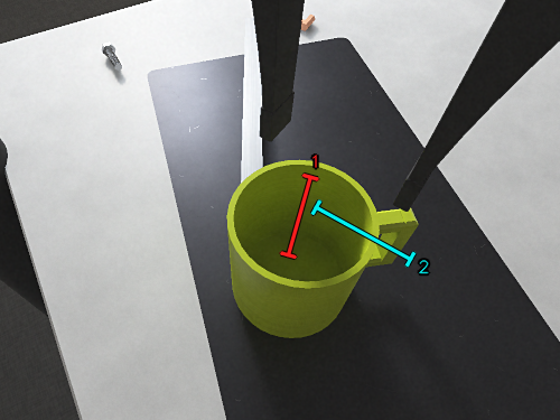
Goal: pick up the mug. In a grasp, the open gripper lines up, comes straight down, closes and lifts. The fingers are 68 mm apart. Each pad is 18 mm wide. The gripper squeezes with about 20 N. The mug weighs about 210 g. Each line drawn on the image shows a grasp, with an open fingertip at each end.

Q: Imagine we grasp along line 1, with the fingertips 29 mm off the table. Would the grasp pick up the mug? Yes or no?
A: Yes
